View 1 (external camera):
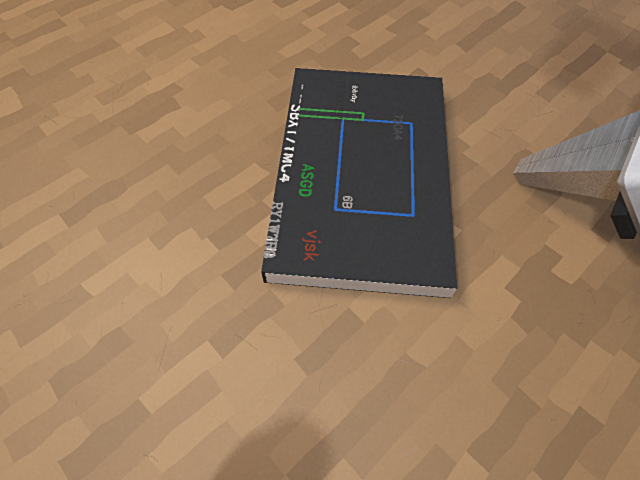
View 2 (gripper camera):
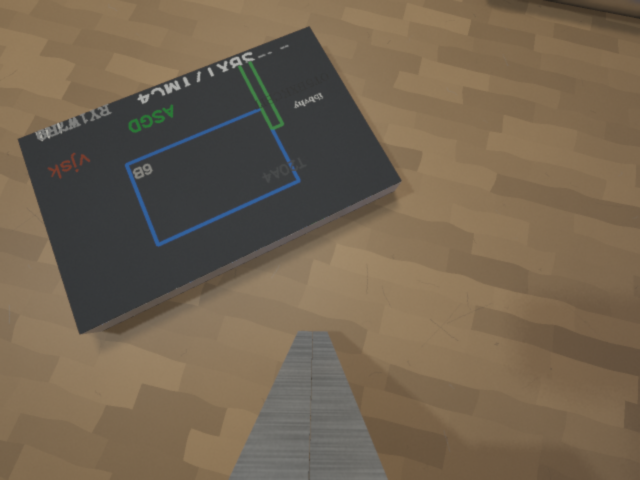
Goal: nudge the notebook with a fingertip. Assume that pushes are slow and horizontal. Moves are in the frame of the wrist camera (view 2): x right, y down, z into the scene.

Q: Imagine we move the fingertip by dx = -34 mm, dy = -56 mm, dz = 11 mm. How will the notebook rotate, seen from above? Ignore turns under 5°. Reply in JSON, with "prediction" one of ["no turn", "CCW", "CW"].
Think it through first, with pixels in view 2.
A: The push goes from (312, 336) to (241, 208).
In view 2, it goes mostly up.
The center of mass is at (214, 166).
The push's line passes through the center of mass.
Pushing up, through the center of mass, slides it with almost no turn.
Answer: {"prediction": "no turn"}

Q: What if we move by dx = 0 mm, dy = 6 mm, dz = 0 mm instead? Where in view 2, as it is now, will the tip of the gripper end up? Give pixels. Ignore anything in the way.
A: (312, 349)

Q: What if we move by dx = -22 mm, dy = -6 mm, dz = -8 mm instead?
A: (258, 327)

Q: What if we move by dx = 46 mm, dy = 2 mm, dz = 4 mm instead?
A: (416, 338)

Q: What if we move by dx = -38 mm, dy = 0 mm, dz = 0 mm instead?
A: (224, 336)
